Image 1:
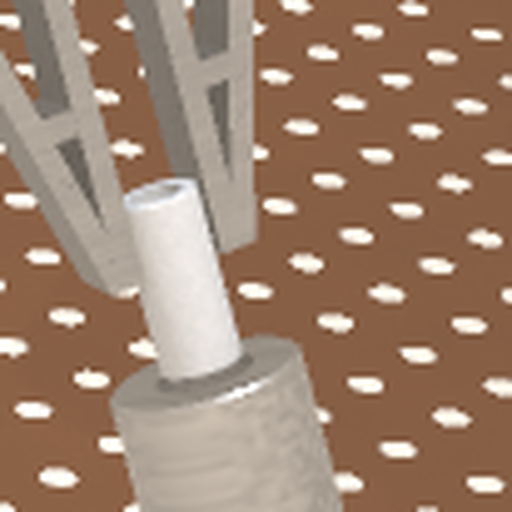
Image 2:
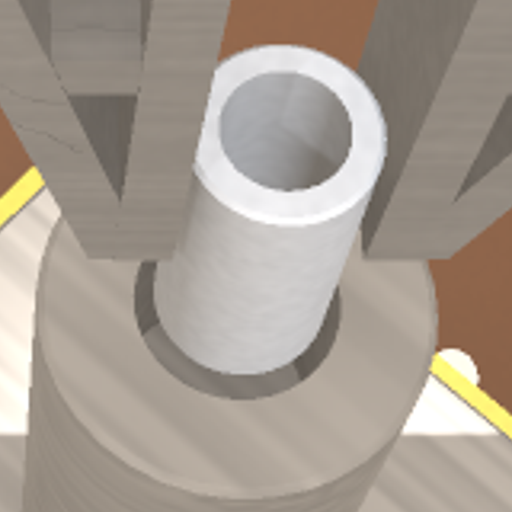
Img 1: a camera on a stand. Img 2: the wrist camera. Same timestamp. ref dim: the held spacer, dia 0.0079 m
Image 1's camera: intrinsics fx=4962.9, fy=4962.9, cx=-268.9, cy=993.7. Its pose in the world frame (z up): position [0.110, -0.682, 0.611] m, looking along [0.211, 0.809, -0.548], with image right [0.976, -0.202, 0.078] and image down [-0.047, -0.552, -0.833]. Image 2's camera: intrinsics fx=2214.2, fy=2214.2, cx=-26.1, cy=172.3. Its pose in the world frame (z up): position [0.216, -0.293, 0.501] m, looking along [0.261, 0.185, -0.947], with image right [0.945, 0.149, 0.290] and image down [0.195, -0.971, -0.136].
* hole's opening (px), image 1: x=204, y=372
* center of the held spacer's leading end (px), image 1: x=201, y=362
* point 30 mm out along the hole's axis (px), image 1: x=121, y=72
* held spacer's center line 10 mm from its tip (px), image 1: x=174, y=264
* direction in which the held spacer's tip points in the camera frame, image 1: [0.29, 0.88, 0.37]
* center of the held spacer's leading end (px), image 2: x=239, y=293
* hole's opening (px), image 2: x=237, y=301
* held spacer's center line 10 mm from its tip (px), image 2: x=264, y=204
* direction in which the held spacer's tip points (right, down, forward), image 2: [0.00, 0.42, 0.91]
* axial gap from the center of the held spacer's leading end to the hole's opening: 1 mm
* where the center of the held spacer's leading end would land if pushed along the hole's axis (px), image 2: x=237, y=301
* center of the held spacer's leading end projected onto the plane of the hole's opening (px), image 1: x=204, y=372
